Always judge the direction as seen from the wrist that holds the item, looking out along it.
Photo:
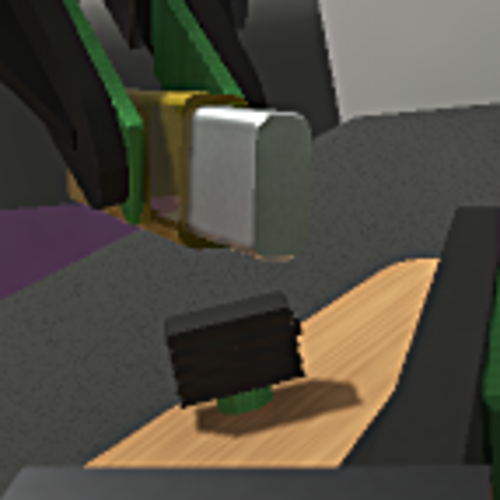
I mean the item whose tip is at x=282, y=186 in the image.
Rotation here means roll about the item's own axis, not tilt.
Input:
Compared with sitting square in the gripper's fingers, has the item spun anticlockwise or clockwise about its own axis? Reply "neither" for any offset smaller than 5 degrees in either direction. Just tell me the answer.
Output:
Anticlockwise
